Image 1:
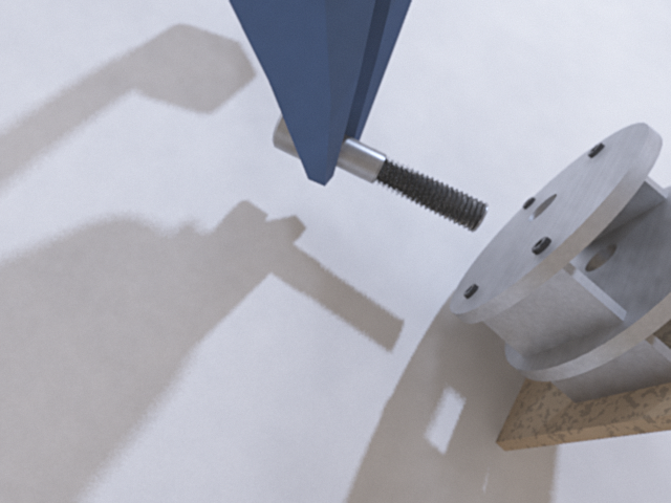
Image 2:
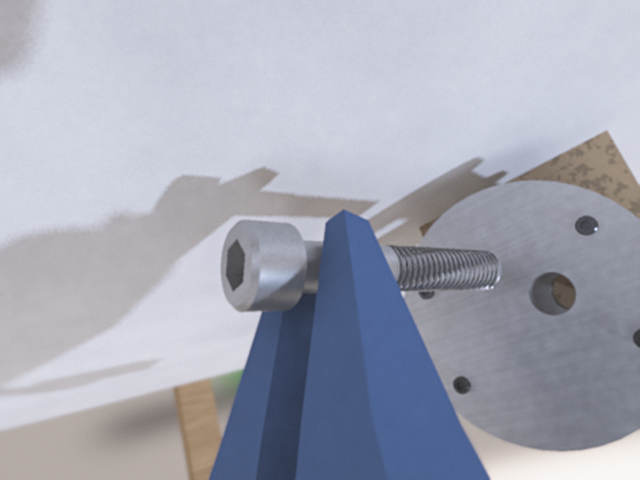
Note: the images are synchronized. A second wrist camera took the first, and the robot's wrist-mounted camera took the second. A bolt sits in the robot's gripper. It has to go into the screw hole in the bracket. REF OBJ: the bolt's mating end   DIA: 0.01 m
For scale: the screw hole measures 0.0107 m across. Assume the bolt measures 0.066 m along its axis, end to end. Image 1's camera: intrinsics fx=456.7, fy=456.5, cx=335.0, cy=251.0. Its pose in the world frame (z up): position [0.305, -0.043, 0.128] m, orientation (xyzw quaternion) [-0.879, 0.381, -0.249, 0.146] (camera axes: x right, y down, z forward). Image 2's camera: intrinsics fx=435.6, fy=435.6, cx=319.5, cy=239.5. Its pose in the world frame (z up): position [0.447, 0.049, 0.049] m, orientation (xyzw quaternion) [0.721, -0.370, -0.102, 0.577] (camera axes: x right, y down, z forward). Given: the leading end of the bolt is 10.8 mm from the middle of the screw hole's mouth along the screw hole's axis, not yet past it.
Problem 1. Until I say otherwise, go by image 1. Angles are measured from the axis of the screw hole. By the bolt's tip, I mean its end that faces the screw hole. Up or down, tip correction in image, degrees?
Down 14°

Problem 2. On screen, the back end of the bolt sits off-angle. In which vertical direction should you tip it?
Up

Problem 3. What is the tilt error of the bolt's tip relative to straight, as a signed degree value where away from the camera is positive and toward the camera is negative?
+8°

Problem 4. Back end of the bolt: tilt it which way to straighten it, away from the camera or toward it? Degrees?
Away from the camera, 8°
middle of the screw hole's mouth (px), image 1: [542, 207]
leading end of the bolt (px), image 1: [480, 218]
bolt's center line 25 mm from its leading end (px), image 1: [404, 181]
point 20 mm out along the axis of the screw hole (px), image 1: [489, 162]
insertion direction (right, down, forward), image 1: [0.74, 0.67, -0.07]
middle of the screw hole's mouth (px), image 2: [551, 293]
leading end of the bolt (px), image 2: [484, 270]
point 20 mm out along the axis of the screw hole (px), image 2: [528, 296]
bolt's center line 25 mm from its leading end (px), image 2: [412, 268]
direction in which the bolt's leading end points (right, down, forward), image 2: [0.84, 0.05, 0.54]
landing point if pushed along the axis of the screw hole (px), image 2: [499, 270]
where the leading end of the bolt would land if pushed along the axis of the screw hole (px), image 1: [508, 242]
